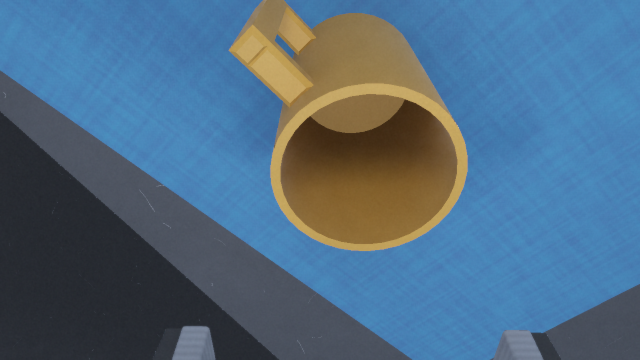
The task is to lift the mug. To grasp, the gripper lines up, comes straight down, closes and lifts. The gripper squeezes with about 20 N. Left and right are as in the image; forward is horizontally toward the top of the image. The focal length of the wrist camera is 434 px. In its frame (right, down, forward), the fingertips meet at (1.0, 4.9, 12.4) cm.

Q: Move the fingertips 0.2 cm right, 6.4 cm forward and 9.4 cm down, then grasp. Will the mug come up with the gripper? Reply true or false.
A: false

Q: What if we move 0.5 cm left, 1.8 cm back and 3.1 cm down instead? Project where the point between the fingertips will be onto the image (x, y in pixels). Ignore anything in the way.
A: (333, 307)

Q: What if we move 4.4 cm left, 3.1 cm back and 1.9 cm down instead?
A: (227, 357)

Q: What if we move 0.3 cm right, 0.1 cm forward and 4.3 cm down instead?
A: (354, 247)

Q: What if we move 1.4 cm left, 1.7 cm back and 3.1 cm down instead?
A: (308, 304)
